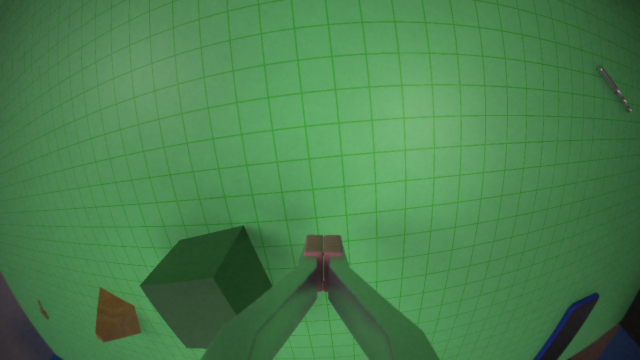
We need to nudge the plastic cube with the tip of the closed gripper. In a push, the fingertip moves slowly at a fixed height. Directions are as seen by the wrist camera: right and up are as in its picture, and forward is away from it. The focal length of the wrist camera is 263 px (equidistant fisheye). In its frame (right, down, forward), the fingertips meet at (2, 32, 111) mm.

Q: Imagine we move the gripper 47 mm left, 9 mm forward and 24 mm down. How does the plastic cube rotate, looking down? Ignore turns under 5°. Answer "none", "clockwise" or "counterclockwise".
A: none

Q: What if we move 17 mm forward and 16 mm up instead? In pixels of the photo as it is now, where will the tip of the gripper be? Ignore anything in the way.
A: (323, 212)
